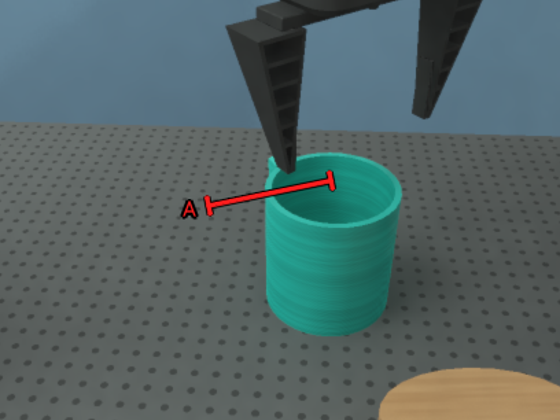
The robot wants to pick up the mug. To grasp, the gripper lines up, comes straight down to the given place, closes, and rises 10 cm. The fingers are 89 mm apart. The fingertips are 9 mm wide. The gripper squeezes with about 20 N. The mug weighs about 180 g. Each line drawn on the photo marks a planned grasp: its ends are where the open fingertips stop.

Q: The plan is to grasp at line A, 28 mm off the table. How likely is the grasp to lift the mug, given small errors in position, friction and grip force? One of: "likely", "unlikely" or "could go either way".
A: unlikely
